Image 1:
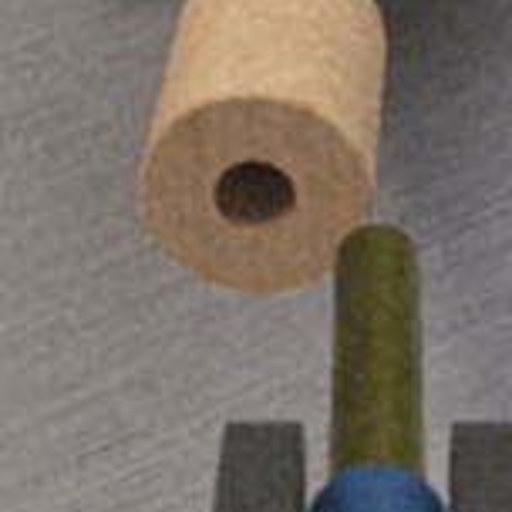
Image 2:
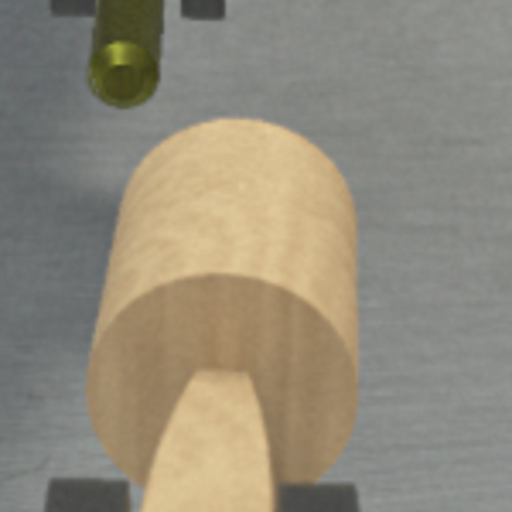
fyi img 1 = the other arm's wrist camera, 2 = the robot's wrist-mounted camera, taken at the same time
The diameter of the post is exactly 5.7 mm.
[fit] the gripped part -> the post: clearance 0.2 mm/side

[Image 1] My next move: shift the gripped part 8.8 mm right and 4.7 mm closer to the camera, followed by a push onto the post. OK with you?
Not yet. Tilt the gripped part's tail end 2.3° left and 2.4° farther from the camera, pivoting on its leading end. Then make that move, and slide it straight on.
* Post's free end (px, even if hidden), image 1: [377, 251]
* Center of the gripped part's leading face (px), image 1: [254, 196]
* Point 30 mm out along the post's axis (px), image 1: [377, 61]
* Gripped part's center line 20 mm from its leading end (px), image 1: [276, 70]
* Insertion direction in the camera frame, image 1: [0.00, 0.44, -0.90]
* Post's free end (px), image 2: [122, 82]
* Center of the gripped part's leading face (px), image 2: [237, 227]
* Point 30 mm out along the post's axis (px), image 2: [104, 267]
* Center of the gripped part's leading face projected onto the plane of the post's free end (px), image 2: [237, 134]
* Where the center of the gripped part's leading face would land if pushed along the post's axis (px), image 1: [244, 305]
